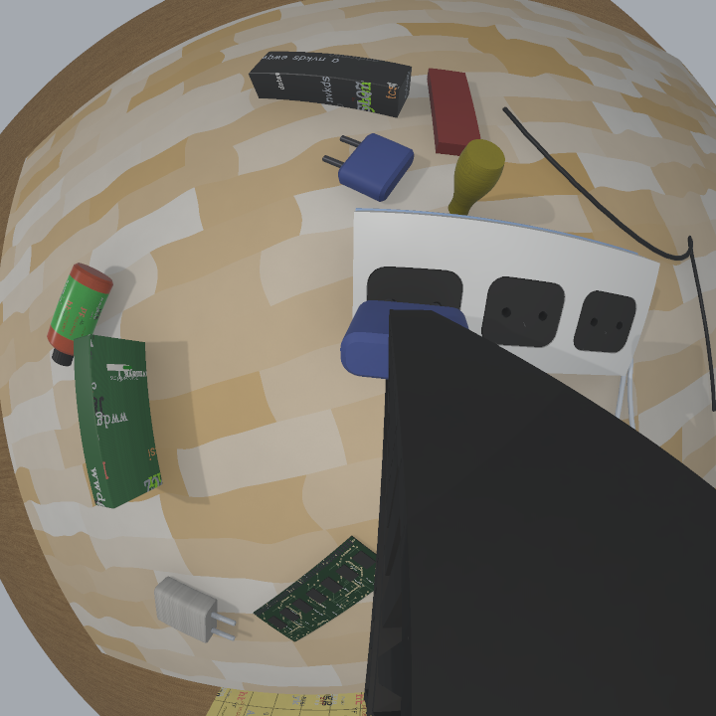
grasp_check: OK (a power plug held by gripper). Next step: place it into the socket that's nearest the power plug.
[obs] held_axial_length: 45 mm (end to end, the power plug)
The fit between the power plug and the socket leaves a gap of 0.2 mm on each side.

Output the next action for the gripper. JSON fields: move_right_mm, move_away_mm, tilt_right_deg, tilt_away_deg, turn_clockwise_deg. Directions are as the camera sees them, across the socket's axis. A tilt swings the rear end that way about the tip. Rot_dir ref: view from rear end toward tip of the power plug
{"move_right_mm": 0.8, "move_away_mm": 0.9, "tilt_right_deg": 7, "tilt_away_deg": 0, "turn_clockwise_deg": 0}
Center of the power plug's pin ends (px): (412, 305)
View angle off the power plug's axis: 21.0°
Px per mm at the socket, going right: 2.4
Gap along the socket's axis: 1.4 mm
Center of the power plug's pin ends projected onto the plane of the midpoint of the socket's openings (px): (411, 304)
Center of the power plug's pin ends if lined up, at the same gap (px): (414, 306)
